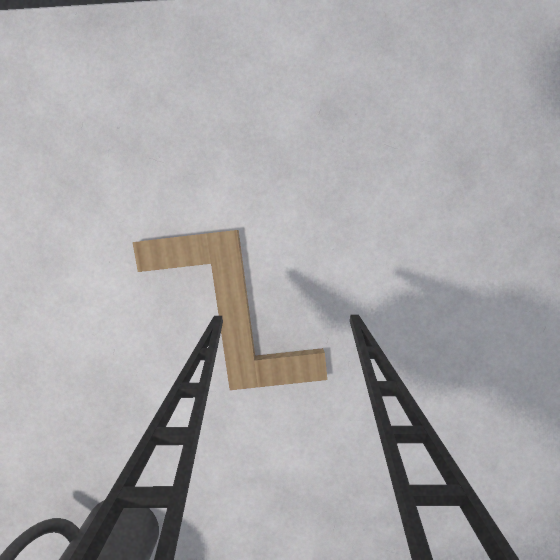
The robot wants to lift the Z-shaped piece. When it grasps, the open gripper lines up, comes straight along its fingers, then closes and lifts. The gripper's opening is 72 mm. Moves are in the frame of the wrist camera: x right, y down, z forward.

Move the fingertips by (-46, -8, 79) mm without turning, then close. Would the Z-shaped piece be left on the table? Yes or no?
No

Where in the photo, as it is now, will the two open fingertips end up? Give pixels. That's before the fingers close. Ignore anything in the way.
(182, 297) and (271, 296)

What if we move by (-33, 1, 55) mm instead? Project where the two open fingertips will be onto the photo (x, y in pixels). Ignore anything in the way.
(190, 311) and (288, 311)

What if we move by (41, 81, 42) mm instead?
(291, 427) and (395, 427)

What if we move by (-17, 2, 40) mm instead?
(207, 315) and (312, 314)

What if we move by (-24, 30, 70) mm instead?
(207, 346) and (299, 345)
